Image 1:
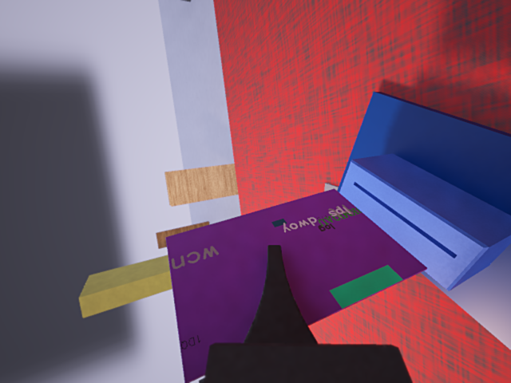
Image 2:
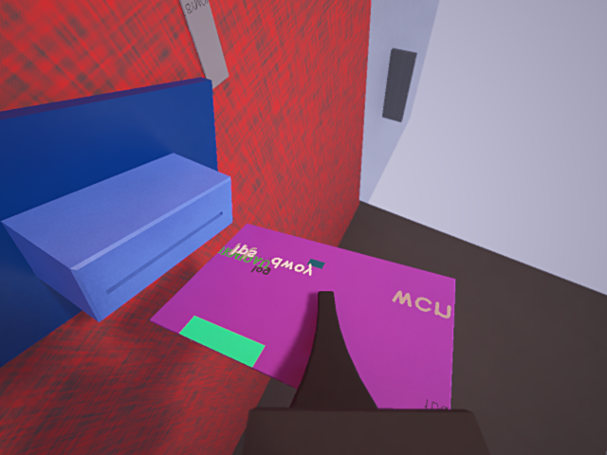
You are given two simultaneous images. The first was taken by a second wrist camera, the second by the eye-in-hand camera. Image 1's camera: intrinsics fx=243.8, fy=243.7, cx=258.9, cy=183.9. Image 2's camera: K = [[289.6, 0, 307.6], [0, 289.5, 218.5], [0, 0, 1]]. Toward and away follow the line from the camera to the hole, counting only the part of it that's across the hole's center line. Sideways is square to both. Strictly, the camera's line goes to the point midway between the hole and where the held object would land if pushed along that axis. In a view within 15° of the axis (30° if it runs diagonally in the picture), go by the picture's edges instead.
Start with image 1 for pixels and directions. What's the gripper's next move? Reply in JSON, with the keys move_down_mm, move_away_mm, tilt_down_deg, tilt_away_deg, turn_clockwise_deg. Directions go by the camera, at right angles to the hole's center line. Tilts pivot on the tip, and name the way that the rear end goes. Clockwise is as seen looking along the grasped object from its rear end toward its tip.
{"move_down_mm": 0.0, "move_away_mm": 0.0, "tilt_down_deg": -2, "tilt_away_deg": -9, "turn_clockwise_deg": 2}
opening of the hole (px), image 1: (396, 213)
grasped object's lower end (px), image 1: (372, 221)
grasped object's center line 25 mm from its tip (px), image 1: (325, 238)
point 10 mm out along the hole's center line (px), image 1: (382, 218)
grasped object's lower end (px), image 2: (207, 263)
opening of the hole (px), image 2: (174, 245)
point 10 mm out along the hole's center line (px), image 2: (193, 256)
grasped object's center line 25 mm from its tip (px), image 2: (263, 283)
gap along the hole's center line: 16.7 mm
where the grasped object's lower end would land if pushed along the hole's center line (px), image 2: (174, 245)
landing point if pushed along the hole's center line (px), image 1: (396, 213)

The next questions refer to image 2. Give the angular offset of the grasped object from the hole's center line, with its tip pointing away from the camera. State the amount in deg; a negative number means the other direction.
5

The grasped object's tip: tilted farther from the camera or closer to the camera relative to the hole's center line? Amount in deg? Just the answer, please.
5 degrees farther

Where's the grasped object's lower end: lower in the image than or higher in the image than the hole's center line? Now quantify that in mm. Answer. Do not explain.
0.0 mm
